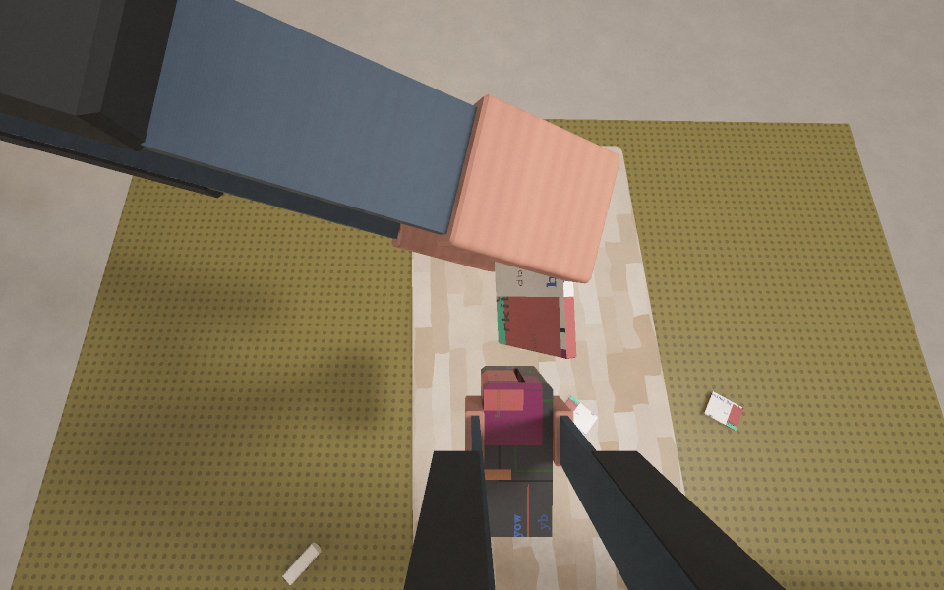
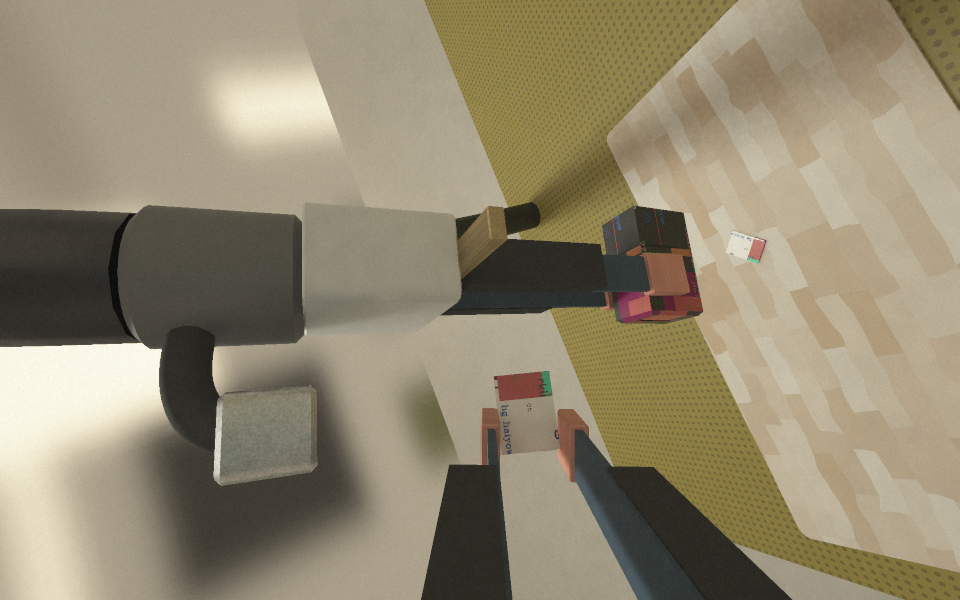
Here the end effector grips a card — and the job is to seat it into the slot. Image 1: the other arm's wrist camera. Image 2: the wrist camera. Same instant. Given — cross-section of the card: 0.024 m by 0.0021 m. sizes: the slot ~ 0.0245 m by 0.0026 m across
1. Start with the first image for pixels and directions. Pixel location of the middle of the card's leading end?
(532,349)
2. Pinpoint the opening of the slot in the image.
(518,374)
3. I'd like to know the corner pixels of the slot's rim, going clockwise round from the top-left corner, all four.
(511,368), (517,368), (525,382), (518,382)
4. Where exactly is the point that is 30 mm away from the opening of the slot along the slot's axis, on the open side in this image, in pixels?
(518,303)
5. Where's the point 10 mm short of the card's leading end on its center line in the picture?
(530,299)
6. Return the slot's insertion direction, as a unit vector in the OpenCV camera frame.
[0.00, 1.00, 0.03]
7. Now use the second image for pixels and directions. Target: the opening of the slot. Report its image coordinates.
(654,320)
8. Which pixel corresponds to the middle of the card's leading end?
(521,373)
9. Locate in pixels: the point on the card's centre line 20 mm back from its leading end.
(527,421)
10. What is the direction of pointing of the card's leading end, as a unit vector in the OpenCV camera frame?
[-0.09, -0.96, 0.28]
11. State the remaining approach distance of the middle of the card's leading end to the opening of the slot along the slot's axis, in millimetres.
26.0 mm
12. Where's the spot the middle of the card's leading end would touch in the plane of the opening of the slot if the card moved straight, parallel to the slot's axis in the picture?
(515,314)
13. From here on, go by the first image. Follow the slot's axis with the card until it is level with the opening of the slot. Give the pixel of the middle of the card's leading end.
(531,478)
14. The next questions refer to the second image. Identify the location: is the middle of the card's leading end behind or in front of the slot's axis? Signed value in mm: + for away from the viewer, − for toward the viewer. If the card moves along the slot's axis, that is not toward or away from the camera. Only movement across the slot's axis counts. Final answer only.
-61.3
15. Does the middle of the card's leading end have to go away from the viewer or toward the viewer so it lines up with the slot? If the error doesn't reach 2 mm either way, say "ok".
away
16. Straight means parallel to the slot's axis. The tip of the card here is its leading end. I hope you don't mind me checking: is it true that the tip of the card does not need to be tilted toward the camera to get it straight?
No
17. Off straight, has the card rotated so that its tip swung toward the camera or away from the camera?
Away from the camera
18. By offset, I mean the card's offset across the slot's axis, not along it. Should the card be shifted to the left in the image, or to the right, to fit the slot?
It should be shifted to the right.
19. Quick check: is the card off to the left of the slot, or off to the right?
It's off to the left.
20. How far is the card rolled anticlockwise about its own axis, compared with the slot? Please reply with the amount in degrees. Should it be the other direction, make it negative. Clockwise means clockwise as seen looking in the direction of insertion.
25
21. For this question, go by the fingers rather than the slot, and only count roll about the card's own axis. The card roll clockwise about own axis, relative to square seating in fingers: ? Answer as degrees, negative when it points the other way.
-3
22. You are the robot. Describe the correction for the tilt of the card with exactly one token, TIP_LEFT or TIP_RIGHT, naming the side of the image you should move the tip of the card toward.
TIP_RIGHT
